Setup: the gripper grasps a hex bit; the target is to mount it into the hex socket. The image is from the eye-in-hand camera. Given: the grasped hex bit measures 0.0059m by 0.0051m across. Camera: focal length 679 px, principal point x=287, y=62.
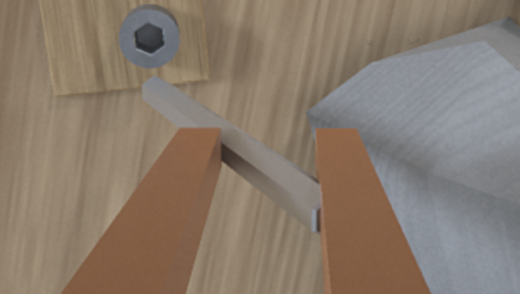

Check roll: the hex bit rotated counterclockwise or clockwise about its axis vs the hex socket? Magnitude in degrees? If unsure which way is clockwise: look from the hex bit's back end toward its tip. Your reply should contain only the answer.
Clockwise, 4°
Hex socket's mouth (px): x=149, y=39
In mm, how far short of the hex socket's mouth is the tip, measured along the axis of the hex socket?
Unclear when looking along the axis: about 2 to 17 mm. A look from the side would settle it.
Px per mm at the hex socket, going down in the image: 4.8
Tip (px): x=154, y=89
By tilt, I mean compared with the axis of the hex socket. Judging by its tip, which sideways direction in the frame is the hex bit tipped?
Left
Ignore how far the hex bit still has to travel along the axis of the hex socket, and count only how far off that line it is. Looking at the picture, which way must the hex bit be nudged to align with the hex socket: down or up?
Up
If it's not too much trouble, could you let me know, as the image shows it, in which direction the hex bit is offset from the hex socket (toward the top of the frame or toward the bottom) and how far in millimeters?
Toward the bottom of the frame, 9 mm
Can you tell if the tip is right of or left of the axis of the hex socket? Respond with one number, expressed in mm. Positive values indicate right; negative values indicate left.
1
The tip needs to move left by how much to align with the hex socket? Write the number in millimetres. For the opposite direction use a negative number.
1
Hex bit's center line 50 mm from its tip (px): x=280, y=179
